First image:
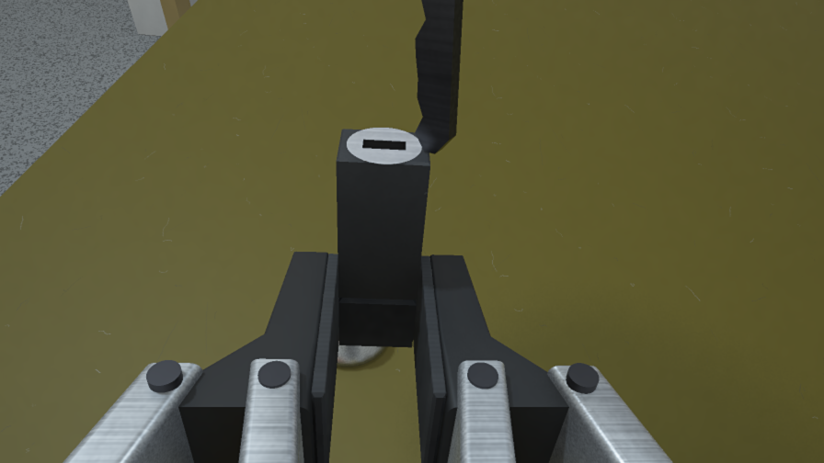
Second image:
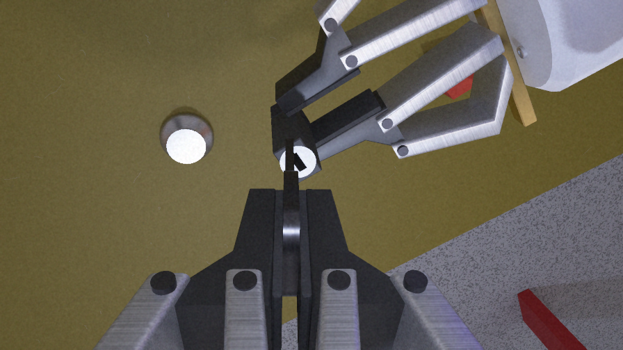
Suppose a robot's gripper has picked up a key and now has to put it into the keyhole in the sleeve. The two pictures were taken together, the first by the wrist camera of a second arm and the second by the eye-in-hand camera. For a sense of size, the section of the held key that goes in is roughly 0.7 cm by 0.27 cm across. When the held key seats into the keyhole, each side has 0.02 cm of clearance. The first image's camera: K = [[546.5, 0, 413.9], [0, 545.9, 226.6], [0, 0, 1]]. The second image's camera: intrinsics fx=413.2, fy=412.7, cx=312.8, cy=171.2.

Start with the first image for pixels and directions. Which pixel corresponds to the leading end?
x=433, y=150
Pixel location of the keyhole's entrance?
x=384, y=145
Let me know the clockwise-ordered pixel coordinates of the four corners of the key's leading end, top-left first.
x=424, y=151, x=432, y=146, x=442, y=148, x=434, y=154
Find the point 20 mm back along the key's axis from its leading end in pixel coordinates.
x=437, y=28
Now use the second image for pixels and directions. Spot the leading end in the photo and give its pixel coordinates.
x=289, y=142
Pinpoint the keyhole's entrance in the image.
x=298, y=162
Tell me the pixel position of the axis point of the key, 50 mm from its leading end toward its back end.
x=290, y=248
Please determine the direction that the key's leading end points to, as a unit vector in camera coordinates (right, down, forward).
[-0.05, -0.58, 0.81]
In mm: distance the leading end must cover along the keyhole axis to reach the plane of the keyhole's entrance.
0.3 mm
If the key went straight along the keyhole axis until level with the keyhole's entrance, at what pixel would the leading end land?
x=289, y=142
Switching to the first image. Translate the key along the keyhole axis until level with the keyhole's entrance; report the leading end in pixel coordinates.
x=433, y=151
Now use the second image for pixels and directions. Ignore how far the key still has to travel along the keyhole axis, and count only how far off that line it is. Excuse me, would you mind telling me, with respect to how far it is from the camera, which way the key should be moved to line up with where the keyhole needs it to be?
Farther from the camera
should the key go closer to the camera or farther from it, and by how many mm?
farther from the camera, 8.3 mm
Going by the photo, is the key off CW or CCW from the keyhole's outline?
It's off 33° CW.
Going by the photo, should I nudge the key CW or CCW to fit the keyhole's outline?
Nudge it 33° CCW.
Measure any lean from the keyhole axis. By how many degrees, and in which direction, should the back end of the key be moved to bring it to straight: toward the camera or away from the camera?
5°, toward the camera
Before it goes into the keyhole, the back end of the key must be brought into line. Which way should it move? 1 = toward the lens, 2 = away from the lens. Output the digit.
1
